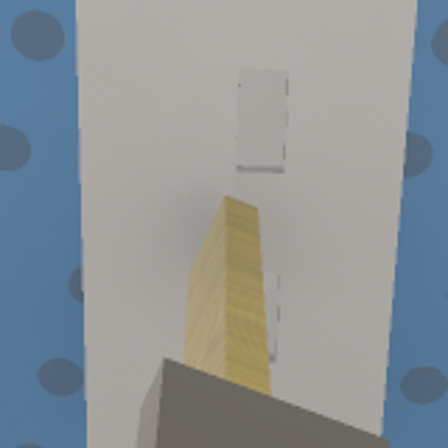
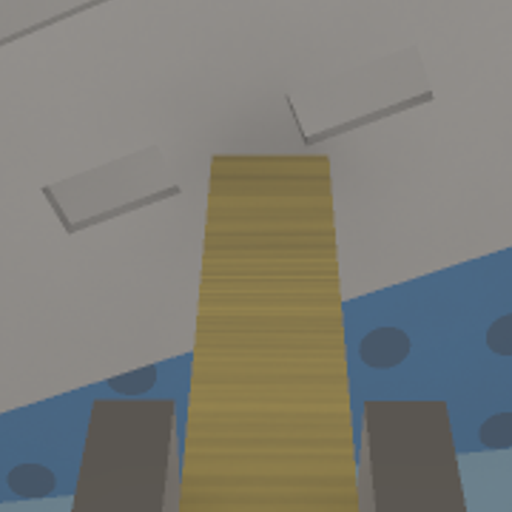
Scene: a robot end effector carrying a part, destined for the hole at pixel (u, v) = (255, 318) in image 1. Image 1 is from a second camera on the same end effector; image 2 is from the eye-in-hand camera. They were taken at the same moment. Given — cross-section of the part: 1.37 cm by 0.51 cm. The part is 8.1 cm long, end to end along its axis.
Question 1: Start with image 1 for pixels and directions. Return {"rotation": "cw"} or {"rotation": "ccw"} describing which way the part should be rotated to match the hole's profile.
{"rotation": "ccw"}
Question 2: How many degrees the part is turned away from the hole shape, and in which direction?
22° clockwise
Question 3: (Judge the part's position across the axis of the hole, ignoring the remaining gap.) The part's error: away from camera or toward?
Toward the camera.
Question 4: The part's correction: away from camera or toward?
Away from the camera.
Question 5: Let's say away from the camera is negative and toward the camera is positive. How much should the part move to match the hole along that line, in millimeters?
-13.0 mm
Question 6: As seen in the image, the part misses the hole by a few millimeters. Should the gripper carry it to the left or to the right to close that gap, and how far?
To the right, 5.1 mm
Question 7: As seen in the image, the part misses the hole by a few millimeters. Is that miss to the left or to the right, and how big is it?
To the left, 5.1 mm
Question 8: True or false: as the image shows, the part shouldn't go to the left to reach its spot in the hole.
True
